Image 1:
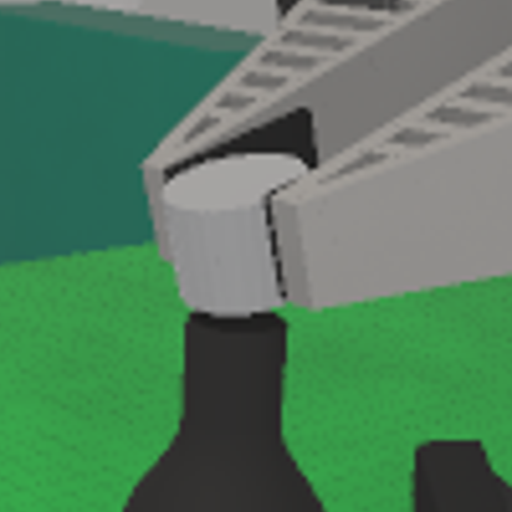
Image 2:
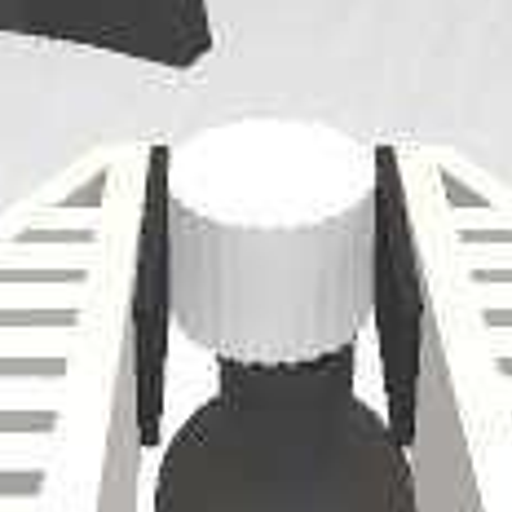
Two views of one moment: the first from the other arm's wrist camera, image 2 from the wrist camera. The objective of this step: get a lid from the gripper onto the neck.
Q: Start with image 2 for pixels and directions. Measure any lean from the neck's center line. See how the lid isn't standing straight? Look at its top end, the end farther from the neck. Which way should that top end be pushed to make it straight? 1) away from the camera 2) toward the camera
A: 2

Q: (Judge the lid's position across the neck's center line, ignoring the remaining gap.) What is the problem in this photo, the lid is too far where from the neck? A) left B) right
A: A

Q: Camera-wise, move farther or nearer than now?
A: Farther
